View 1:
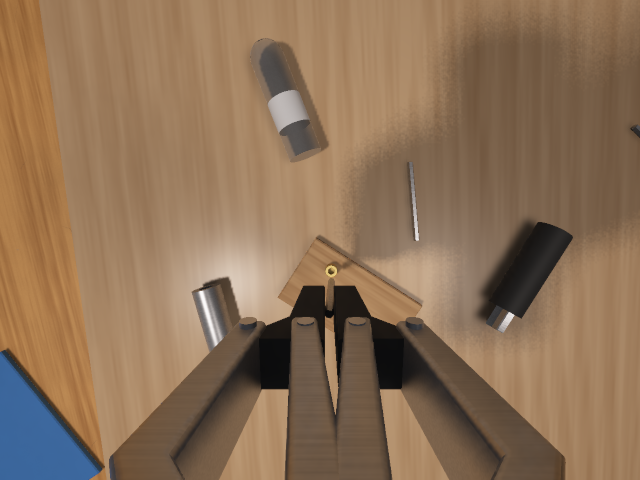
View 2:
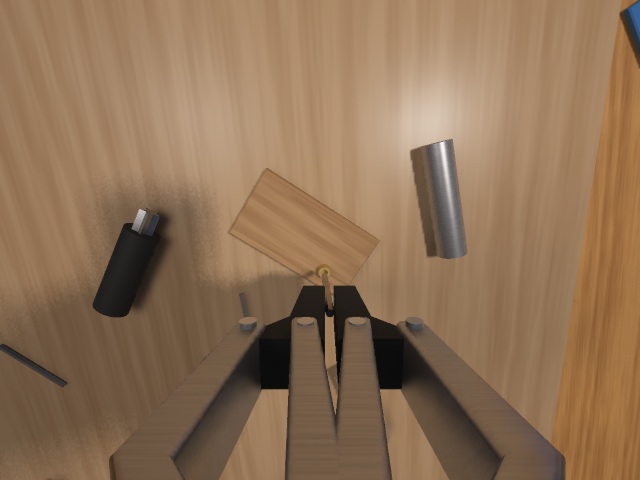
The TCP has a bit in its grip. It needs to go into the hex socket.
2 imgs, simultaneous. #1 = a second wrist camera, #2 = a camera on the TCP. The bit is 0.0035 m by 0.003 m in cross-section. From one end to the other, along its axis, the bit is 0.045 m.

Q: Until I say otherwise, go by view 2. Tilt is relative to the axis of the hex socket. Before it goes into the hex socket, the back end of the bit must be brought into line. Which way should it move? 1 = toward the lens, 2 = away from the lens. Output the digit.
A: 2

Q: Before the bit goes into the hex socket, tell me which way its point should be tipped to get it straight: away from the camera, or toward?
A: Toward

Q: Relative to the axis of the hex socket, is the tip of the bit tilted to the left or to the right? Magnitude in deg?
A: left, 2 deg

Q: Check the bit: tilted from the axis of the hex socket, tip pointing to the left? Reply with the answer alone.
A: yes

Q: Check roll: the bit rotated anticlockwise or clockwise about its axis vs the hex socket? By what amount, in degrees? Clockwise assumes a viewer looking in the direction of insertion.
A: Unclear from this view: probably between 10 deg clockwise and 28 deg anticlockwise. I'd look again from closer, or from another side.

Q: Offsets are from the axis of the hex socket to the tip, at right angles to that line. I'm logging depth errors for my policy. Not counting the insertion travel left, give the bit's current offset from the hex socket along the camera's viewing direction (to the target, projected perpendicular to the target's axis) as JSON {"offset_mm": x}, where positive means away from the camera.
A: {"offset_mm": -3}

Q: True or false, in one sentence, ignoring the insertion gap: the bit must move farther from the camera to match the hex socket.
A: True, it must move farther from the camera.
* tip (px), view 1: [331, 280]
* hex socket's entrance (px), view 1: [331, 271]
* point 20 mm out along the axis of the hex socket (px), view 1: [331, 279]
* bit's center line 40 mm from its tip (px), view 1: [329, 309]
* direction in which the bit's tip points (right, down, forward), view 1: [0.04, -0.14, 0.99]
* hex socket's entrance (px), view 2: [324, 273]
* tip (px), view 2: [324, 275]
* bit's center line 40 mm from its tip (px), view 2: [329, 308]
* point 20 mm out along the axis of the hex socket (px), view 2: [324, 286]
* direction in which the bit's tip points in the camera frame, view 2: [-0.04, -0.19, 0.98]
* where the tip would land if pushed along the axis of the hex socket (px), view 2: [324, 268]
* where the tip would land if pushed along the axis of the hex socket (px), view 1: [331, 276]

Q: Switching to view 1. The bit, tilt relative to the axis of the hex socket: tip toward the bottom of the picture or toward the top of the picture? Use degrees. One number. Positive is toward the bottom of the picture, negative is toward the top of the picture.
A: -3

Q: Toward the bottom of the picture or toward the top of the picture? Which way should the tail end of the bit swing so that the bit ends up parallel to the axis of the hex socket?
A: up
